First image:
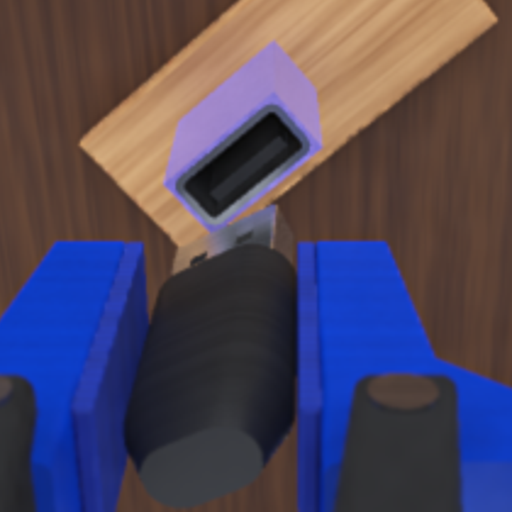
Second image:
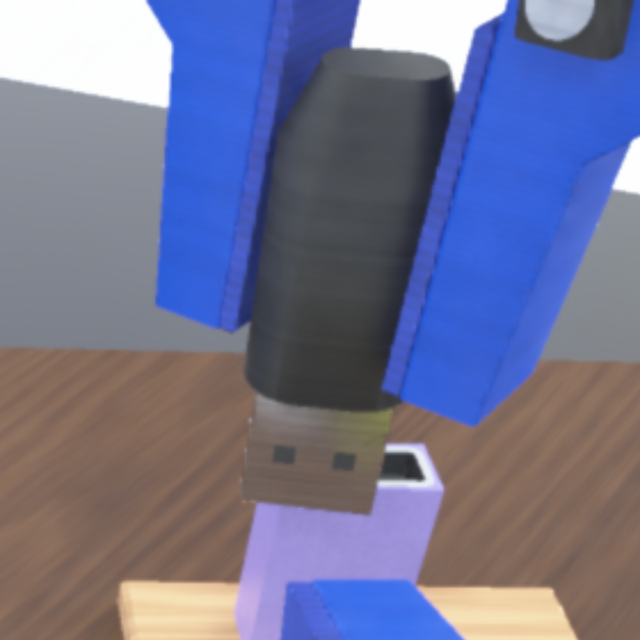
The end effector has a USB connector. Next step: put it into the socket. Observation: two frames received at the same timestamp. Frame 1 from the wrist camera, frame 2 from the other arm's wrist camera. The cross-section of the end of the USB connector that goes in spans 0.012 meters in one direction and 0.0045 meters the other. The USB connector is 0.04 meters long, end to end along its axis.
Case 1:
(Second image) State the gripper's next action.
Tilt the USB connector's rear end 2 deg to the right, pivoting on its tip. Roll it 13 deg anticlockwise, as seen from its rear end. Move the USB connector 3.8 mm to the right and 7.6 mm away from the viewer. Then guide it straight in.
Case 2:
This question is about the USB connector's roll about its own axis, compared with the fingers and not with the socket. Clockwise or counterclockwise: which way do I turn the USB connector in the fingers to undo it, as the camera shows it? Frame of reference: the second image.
clockwise
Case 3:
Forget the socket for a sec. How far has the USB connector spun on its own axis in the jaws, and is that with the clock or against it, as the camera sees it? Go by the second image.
27 degrees against the clock
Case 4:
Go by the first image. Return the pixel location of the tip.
(235, 242)
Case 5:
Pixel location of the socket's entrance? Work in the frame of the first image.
(242, 165)
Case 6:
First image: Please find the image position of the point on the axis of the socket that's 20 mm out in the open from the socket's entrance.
(236, 243)
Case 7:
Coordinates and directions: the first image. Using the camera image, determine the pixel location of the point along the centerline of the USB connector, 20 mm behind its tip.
(221, 335)
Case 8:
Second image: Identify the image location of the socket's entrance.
(355, 465)
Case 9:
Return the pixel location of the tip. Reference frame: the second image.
(305, 496)
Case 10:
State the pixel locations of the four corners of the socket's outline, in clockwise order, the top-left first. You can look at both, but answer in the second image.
(285, 449), (414, 452), (427, 482), (295, 479)
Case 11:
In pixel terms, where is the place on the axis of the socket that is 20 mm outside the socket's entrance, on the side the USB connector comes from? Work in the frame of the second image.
(405, 275)
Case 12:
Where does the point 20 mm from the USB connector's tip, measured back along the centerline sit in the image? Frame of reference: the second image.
(341, 301)
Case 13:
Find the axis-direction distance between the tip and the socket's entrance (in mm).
0.4
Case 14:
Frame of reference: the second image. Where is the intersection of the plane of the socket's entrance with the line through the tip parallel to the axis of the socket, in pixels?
(304, 500)
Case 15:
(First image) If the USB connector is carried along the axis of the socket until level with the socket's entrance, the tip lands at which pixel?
(235, 241)
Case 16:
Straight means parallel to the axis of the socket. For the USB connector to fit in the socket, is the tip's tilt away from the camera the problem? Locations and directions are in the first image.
No
